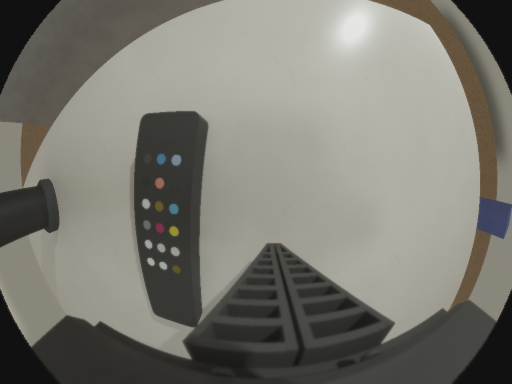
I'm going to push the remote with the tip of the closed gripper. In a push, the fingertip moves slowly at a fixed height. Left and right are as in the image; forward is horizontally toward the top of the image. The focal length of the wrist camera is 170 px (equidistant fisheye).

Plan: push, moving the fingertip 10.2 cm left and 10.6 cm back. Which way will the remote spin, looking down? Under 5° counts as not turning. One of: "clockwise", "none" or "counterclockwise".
clockwise

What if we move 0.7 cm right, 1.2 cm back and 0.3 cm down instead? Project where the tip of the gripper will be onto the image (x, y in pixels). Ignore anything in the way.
(282, 260)

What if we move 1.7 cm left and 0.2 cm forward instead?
(249, 244)
